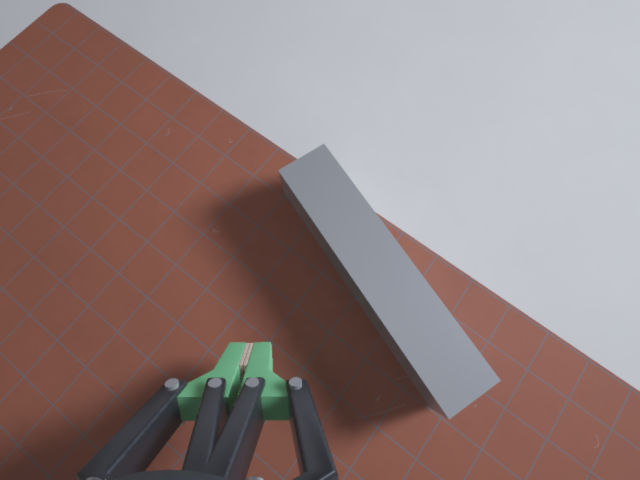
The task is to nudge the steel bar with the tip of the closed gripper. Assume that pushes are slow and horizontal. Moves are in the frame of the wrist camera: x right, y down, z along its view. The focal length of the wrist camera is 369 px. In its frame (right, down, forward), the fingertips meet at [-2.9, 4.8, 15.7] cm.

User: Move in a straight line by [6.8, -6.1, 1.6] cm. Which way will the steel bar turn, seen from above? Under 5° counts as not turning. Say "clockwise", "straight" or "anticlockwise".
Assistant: clockwise
